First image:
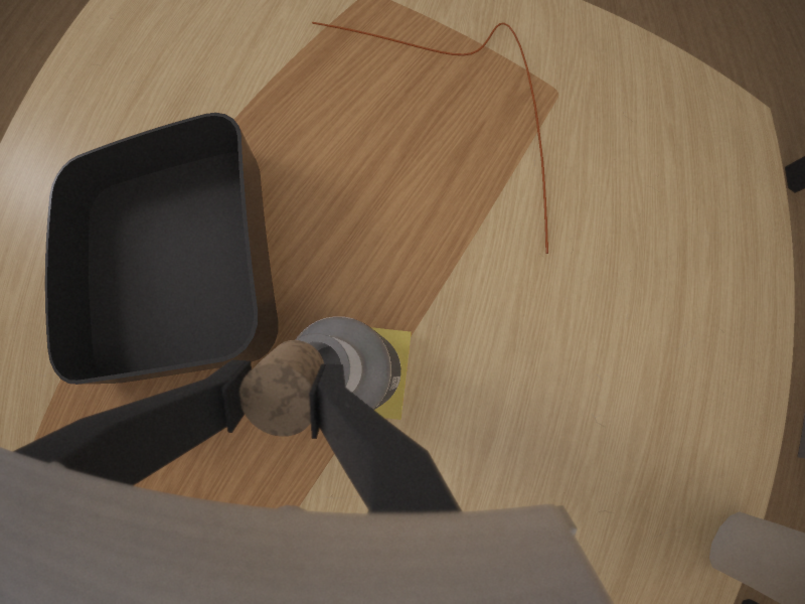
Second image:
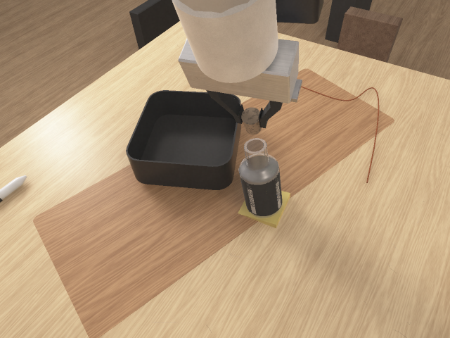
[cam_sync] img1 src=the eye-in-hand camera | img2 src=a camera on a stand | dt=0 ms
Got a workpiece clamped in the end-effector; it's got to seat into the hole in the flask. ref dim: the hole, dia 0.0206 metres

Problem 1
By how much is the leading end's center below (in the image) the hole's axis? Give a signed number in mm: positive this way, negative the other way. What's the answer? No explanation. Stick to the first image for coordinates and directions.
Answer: 0
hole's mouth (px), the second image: (255, 145)

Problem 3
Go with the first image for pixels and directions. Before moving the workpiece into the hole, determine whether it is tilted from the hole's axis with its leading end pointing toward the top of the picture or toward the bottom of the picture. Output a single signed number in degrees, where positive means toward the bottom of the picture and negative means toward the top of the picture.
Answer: -21

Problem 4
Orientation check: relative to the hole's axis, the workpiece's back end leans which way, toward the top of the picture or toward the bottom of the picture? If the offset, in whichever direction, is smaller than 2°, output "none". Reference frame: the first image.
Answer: down
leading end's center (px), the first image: (296, 367)
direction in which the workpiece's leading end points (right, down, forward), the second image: [0.18, 0.37, 0.91]
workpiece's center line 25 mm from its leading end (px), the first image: (278, 399)
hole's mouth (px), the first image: (315, 368)

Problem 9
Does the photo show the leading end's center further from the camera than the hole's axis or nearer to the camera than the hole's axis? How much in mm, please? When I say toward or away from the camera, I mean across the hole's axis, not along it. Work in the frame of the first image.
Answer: nearer, 2 mm

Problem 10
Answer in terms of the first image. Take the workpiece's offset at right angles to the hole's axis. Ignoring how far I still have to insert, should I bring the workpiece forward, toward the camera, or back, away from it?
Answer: I should bring it back.
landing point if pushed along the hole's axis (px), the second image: (256, 145)

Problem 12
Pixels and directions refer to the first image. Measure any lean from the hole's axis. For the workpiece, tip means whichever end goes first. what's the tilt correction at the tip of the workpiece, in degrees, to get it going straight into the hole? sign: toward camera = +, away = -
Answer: +7°

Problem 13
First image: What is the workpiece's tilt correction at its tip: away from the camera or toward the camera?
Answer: The tip needs 7° toward the camera.
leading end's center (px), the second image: (253, 127)
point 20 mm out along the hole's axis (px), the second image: (253, 132)
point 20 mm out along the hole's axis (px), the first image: (299, 367)
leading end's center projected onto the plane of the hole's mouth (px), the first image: (319, 368)
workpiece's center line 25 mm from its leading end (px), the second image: (251, 116)

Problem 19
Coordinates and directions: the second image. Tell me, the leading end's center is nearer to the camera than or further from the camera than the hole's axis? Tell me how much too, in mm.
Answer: nearer, 1 mm

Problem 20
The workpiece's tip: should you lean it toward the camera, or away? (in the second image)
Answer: toward

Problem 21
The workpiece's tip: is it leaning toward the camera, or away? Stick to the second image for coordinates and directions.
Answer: away
